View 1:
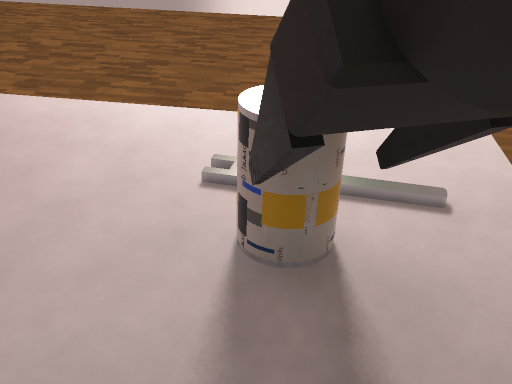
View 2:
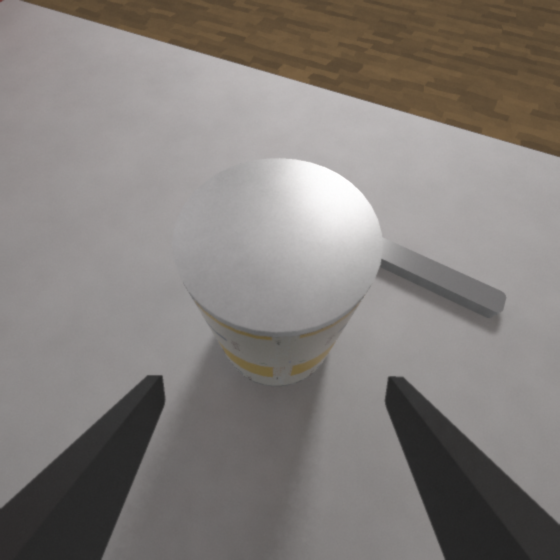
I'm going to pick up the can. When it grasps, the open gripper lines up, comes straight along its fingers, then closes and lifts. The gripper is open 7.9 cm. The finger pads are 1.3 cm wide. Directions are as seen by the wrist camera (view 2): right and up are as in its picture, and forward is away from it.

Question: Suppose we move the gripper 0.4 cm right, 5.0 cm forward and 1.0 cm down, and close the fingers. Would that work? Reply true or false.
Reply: false
